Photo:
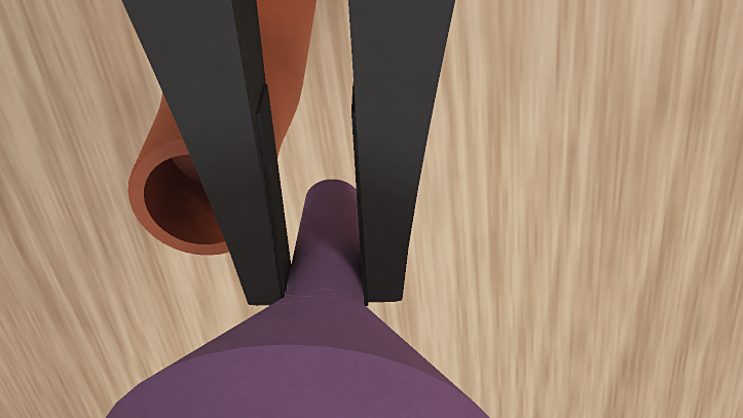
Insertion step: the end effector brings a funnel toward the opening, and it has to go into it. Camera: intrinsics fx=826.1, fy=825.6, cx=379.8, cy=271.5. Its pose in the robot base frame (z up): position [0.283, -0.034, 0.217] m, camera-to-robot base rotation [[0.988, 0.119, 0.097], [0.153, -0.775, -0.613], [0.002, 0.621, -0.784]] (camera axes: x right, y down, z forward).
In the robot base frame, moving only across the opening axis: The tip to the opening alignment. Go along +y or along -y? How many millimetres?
-y, 4.5 mm

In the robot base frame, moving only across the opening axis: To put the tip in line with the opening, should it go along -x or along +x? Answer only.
-x

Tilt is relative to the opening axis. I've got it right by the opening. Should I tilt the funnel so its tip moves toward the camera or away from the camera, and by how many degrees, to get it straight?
Tip away from the camera, 3°

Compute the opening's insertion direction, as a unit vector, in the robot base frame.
[0.00, 0.00, -1.00]

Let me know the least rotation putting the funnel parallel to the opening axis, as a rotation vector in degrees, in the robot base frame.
[-3, 0, 0]

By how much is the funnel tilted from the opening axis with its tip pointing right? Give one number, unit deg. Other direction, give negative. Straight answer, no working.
0

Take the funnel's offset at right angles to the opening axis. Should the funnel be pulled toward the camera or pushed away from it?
pushed

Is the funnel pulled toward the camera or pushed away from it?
pulled
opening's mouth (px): (198, 201)
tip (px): (333, 202)
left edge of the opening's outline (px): (143, 190)
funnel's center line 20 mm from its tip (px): (326, 276)
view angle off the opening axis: 35 degrees
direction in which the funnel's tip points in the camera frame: [0.01, -0.66, 0.75]
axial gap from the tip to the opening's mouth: 1.5 mm
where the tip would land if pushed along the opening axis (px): (333, 197)
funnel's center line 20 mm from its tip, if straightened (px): (328, 272)
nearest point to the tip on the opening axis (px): (196, 205)
